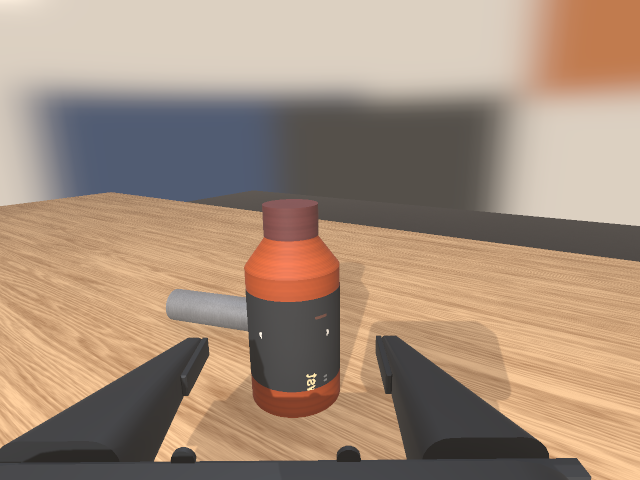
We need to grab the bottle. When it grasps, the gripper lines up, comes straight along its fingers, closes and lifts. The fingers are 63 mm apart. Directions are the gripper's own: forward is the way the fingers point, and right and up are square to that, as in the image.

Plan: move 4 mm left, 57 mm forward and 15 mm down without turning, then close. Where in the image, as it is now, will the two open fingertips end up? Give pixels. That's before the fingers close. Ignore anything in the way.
[232, 317] and [353, 315]

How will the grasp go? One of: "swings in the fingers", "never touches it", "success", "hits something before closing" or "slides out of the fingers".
success
